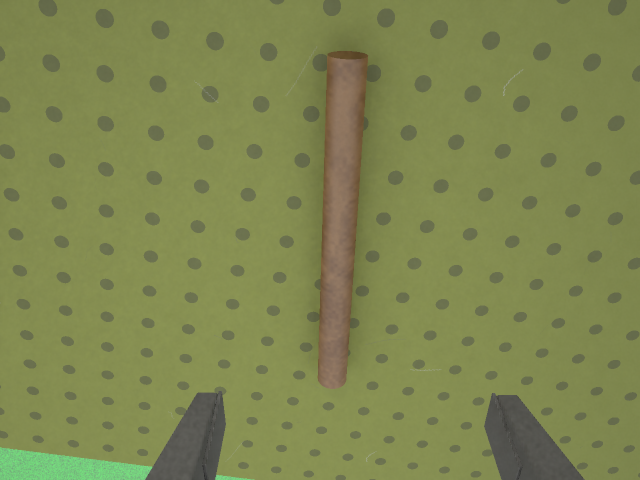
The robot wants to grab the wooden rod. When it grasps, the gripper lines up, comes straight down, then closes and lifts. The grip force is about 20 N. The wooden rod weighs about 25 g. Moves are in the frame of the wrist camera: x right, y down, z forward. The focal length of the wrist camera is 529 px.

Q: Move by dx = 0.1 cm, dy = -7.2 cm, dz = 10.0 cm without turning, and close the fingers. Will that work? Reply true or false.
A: false

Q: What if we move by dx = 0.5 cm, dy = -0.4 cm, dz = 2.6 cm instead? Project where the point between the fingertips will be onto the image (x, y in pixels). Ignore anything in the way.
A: (366, 367)

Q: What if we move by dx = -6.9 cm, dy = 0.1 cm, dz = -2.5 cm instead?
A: (47, 450)
